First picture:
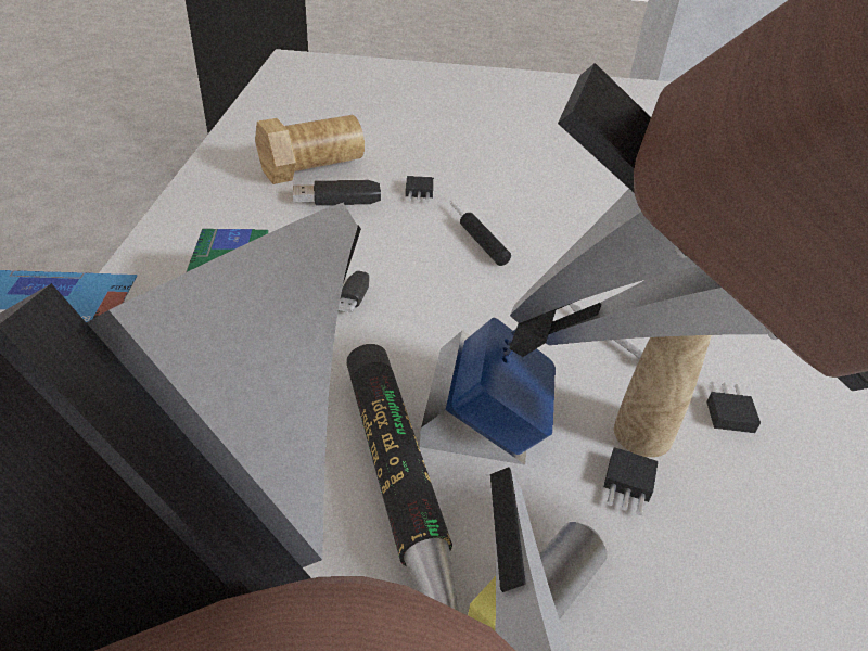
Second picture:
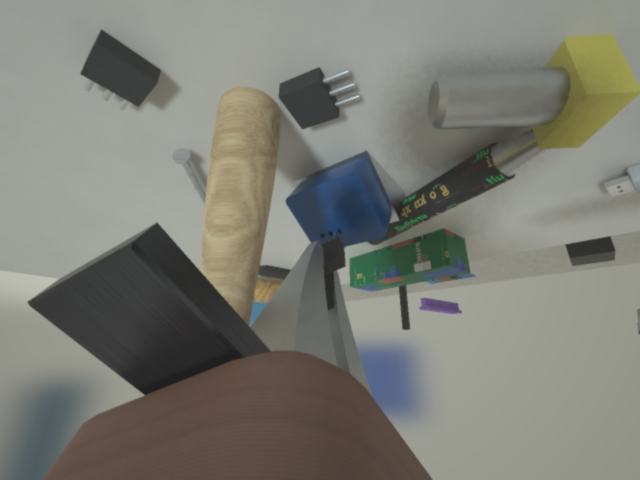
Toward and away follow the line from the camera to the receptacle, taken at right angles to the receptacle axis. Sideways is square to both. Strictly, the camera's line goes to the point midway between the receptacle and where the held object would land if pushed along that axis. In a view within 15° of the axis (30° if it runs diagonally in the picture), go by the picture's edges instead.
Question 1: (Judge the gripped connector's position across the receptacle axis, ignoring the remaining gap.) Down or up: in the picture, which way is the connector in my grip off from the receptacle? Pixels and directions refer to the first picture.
up

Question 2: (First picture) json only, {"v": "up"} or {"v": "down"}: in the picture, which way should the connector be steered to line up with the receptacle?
{"v": "down"}

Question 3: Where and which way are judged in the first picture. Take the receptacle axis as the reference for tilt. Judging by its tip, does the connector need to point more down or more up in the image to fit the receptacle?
down

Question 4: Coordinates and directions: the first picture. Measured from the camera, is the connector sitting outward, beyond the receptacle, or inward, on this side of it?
Outward

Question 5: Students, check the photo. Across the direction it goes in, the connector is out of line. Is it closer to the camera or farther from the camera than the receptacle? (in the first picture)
Farther

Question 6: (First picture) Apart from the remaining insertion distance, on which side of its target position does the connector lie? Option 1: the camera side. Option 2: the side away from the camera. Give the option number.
2

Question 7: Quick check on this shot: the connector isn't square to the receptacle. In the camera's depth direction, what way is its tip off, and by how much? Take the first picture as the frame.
Away from the camera, 20°

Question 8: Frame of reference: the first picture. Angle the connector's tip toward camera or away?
toward
